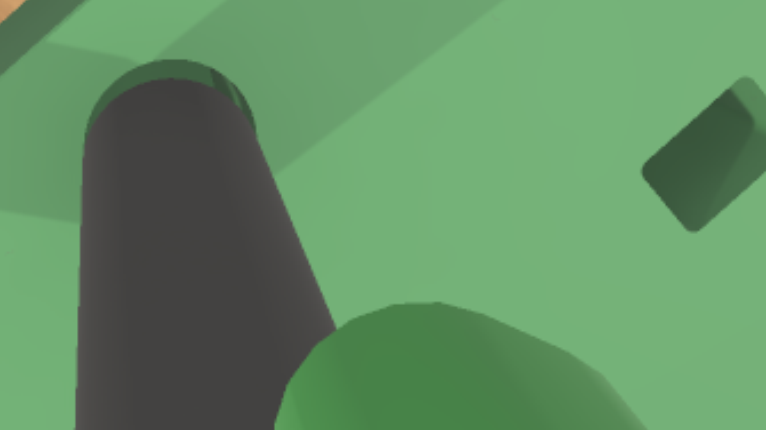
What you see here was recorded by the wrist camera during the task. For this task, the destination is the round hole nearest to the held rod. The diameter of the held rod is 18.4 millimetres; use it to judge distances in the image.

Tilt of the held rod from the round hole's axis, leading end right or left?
Right

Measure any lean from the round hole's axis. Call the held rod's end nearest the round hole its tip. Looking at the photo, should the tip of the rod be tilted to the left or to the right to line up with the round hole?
To the left.

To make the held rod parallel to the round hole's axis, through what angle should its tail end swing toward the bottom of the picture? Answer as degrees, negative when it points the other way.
-1

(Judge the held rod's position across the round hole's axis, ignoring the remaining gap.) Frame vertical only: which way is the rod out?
Toward the bottom
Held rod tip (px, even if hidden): (170, 160)
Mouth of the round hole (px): (171, 145)
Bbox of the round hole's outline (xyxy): [84, 59, 256, 229]
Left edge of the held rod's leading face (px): (99, 159)
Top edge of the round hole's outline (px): (171, 59)
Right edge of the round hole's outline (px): (257, 142)
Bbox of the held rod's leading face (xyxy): [99, 91, 241, 227]
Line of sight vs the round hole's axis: 17°
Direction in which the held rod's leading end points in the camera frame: [0.00, -0.17, 0.99]
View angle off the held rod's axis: 17°
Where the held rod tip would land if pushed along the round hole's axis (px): (166, 154)
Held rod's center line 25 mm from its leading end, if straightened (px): (218, 235)
